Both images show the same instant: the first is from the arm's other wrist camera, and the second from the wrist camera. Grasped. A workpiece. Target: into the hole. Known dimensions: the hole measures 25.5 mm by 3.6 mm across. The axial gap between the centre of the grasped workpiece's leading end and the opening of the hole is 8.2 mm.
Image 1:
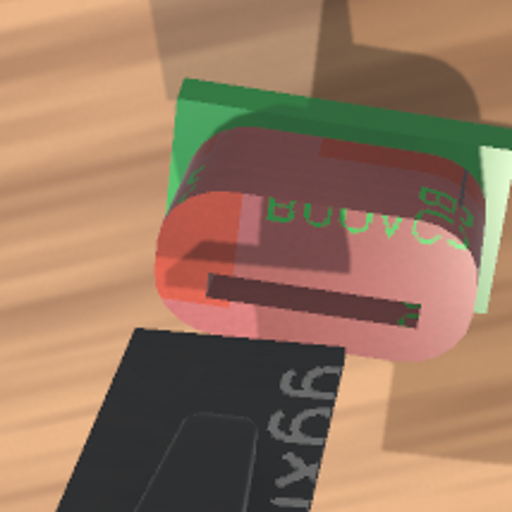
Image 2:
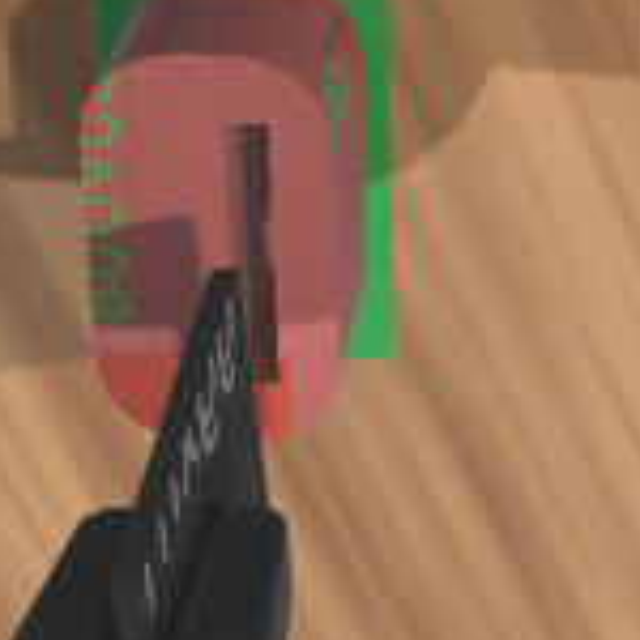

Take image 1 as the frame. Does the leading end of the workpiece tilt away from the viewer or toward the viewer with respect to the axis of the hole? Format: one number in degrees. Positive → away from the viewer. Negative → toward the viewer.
-1
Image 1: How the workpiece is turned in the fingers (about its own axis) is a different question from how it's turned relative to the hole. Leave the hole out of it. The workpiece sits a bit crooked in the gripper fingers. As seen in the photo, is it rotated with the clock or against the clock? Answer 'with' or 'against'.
against
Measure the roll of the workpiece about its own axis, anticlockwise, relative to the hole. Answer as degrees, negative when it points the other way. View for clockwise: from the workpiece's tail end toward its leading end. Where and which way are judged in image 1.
4
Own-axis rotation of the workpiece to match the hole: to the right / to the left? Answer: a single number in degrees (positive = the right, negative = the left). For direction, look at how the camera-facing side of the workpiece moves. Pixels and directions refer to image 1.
4
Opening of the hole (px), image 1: [313, 301]
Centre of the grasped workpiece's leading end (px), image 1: [240, 343]
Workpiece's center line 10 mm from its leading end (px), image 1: [219, 407]
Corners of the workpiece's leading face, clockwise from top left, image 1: [135, 326], [346, 345], [345, 360], [135, 341]
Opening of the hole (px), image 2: [251, 256]
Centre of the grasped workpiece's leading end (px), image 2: [242, 392]
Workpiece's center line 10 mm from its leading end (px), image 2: [216, 483]
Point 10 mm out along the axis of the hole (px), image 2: [224, 336]
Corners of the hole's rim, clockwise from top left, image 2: [223, 123], [268, 124], [279, 384], [236, 382]
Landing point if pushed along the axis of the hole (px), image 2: [263, 325]
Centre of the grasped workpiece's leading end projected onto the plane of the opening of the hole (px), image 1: [256, 297]
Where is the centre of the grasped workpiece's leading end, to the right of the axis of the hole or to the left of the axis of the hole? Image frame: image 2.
Right
